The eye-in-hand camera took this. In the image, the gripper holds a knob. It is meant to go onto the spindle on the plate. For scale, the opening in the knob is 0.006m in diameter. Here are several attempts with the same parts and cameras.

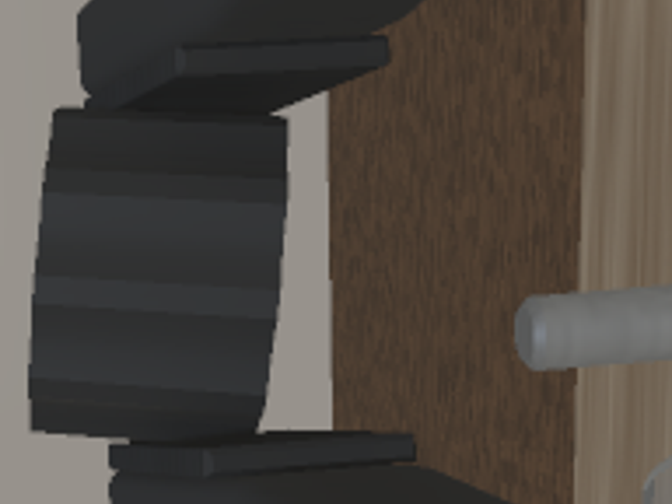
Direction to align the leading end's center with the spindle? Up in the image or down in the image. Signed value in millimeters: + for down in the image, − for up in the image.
6
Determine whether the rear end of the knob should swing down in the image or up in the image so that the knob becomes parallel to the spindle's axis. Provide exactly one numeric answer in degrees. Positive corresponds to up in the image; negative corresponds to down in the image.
-9
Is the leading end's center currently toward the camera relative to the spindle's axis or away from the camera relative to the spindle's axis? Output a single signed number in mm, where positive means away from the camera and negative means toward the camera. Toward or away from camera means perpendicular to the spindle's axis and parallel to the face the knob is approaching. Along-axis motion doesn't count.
-3
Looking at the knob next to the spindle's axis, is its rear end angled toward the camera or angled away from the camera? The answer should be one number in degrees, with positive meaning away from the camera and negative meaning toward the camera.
6
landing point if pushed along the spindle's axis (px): (530, 259)
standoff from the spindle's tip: 19 mm

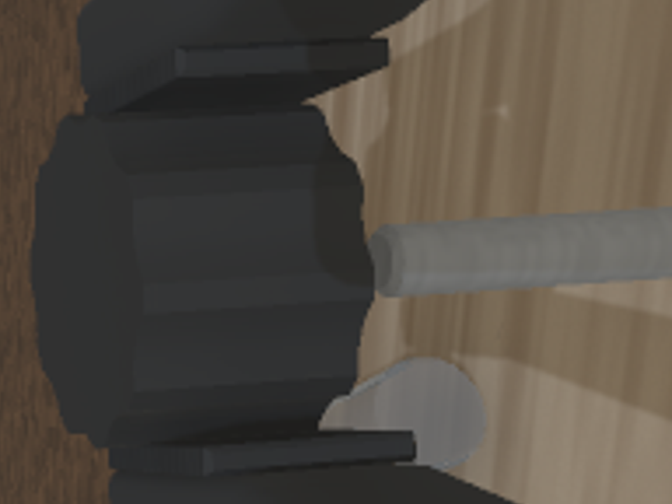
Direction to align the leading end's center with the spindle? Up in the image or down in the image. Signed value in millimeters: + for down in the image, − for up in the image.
0
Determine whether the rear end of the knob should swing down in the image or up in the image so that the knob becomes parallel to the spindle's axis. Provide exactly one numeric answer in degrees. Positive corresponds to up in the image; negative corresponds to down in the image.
0
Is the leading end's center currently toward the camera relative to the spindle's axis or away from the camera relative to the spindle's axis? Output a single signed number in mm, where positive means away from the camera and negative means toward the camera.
0
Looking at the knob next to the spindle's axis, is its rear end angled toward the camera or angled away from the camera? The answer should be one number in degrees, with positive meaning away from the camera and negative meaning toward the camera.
0
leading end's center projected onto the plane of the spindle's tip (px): (377, 261)
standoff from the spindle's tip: 7 mm

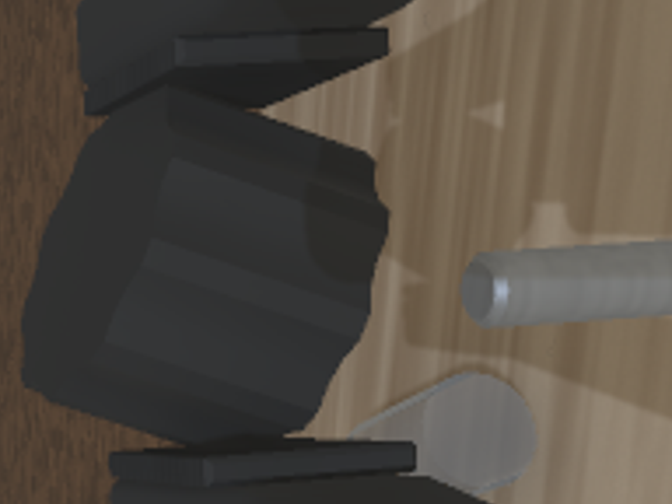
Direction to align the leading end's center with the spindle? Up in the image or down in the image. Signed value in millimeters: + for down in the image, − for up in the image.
0
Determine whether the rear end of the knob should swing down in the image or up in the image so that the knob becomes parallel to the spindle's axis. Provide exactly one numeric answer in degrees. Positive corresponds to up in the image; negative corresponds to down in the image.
-22
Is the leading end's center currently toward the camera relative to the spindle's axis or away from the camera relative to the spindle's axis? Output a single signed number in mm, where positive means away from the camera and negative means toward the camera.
7
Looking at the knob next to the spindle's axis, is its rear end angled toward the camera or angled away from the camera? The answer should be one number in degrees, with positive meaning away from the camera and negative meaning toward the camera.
-1
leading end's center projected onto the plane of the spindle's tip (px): (428, 297)
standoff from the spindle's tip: 12 mm

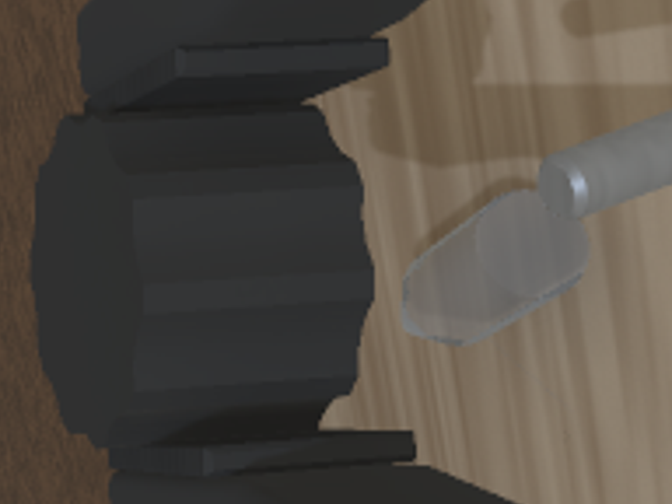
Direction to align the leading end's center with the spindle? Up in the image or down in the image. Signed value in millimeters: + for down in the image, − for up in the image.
2
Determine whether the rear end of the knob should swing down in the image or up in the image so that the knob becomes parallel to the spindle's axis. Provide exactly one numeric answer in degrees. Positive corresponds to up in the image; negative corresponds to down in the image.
-16
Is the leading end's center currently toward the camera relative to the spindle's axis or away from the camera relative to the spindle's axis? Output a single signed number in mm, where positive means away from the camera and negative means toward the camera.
-2
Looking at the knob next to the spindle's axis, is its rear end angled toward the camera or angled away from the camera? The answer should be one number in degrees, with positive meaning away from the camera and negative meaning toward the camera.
-2
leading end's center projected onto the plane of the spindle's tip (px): (566, 165)
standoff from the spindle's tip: 24 mm

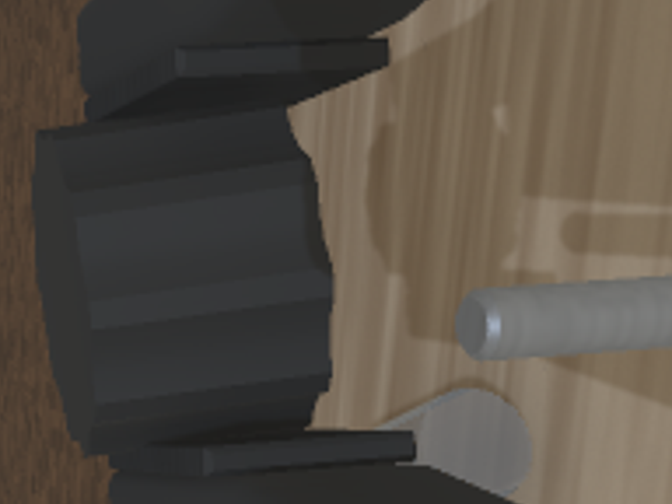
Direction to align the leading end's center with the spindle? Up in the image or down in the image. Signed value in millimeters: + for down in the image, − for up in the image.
6
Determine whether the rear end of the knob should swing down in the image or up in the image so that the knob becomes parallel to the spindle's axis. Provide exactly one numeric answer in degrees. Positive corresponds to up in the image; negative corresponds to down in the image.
4
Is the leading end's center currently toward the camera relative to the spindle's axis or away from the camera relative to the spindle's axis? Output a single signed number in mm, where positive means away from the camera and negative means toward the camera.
1
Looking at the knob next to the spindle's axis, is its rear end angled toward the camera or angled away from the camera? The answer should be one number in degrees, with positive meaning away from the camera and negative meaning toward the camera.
10
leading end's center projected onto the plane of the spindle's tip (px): (462, 250)
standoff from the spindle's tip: 15 mm

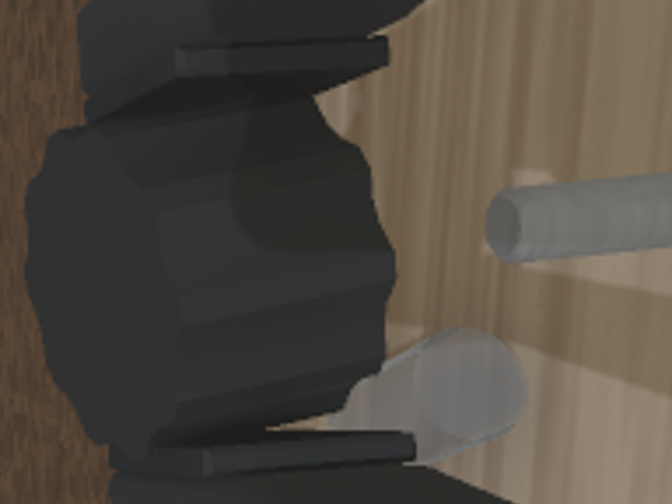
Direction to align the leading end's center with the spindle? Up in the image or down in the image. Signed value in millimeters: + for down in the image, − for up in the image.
0
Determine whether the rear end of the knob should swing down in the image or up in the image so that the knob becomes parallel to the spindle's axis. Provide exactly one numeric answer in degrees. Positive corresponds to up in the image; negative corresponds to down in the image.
6
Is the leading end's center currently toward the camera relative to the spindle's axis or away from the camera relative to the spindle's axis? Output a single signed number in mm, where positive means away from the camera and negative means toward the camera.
8
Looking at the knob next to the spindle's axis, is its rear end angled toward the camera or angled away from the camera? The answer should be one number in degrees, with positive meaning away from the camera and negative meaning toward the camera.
-4
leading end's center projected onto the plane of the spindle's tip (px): (443, 237)
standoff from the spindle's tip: 13 mm
